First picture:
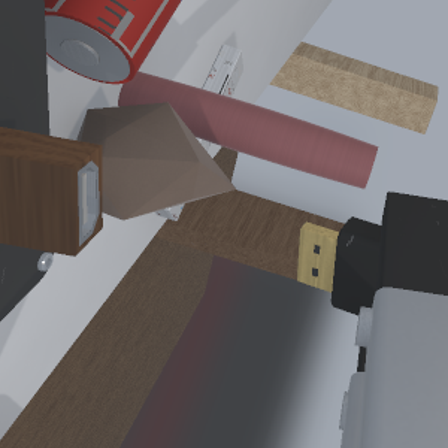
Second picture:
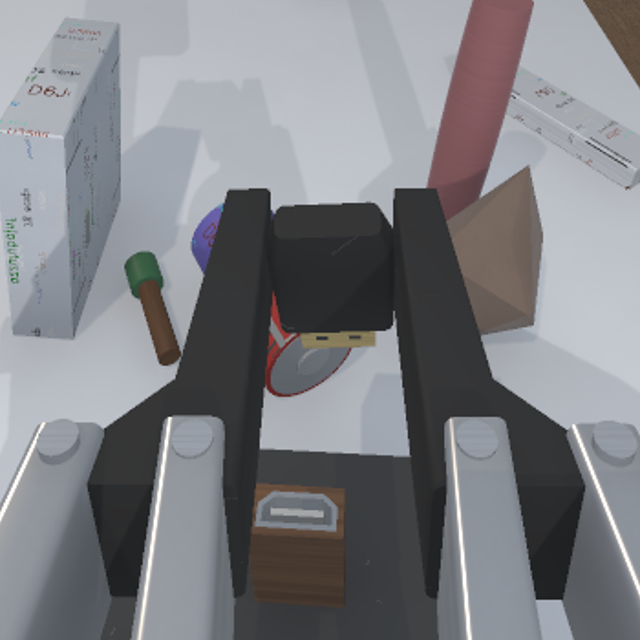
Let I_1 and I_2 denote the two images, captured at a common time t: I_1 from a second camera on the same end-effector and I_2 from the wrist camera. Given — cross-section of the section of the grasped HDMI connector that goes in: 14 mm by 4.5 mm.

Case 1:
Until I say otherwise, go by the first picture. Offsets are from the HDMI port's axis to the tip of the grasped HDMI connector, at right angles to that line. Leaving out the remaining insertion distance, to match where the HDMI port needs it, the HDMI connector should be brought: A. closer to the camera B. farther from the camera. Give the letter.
A
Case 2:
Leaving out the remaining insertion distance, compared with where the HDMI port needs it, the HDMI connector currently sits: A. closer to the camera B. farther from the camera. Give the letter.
B
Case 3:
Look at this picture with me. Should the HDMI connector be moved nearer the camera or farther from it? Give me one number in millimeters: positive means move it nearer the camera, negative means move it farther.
+13 mm
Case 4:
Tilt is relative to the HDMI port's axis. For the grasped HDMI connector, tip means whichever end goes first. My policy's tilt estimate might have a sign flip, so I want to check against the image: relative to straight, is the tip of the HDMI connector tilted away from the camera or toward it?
The tip is tilted away from the camera.
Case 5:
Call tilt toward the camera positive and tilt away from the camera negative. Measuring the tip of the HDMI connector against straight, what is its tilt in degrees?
-12.7°
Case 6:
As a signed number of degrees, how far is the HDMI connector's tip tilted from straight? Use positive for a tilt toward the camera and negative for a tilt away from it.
-12.7°
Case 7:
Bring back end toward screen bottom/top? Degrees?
Toward screen top, 7.3°
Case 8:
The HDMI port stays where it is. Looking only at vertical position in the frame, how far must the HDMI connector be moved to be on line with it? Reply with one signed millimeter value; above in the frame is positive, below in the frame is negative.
+2 mm
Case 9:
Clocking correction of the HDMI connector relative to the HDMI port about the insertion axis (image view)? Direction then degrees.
CW 3.4 deg
